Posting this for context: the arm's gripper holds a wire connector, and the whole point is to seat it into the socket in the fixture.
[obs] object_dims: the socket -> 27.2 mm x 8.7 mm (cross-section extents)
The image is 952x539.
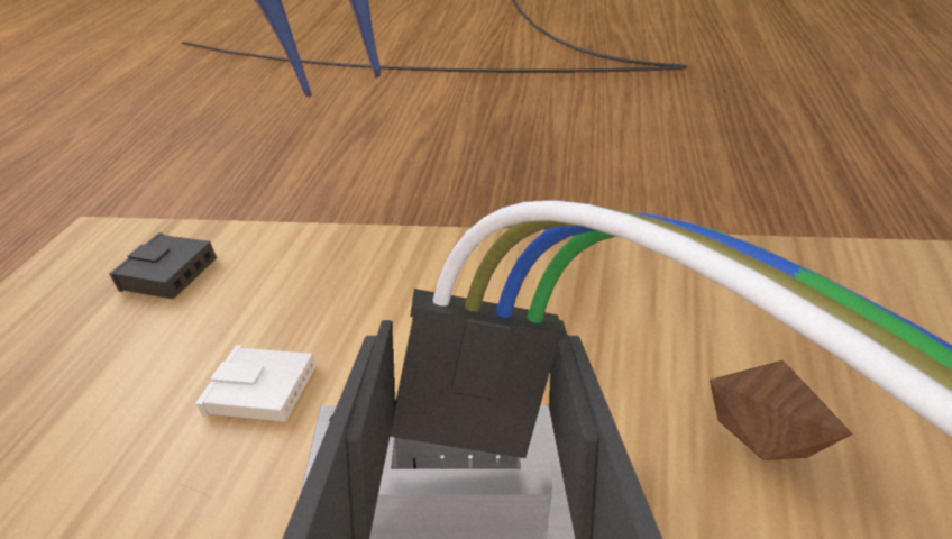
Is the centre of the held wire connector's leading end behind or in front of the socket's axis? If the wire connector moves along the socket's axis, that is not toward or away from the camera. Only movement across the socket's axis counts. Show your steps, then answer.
Leading end at (458, 436), socket at (456, 452)
Gap along the axis ≈ 9.9 mm
Pushed straight in, it lands at (458, 467)
Its miss has a component of 15.1 px toward the viewer
Scale that way ≈ 3.9 px/mm
Offset = 15.1 / 3.9 = 3.9 mm
Answer: in front
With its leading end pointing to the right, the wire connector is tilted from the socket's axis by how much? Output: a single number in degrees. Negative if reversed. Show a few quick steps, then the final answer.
Leading end at (458, 436)
20 mm back along its center line: (479, 348)
If it were straight, that would be at (456, 364)
The difference has a component of 23.1 px to the right
At about 5.34 px/mm, that's 23.1 / 5.34 = 4.3 mm
Its back end leans asin(4.3 / 20) = 12° that way, so its leading end points to the left
Answer: -12
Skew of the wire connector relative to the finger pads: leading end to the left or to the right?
left
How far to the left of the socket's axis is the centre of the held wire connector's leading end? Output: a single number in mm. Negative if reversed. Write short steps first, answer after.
Leading end at (458, 436), socket at (456, 452)
Gap along the axis ≈ 9.9 mm
Pushed straight in, it lands at (458, 467)
Its miss has a component of 2.2 px to the right
Scale that way ≈ 4.74 px/mm
Offset = 2.2 / 4.74 = 0.5 mm
Answer: -0.5
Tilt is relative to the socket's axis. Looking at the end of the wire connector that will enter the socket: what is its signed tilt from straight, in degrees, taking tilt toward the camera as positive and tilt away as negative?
17°
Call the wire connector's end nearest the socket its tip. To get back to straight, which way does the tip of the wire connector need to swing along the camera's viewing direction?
Away from the camera
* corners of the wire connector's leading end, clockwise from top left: (393, 413), (521, 435), (525, 459), (389, 437)
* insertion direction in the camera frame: [0.00, 0.80, 0.60]
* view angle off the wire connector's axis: 57 deg
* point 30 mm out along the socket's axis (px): (453, 349)
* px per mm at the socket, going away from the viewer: 3.8
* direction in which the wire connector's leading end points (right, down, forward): [-0.21, 0.92, 0.32]
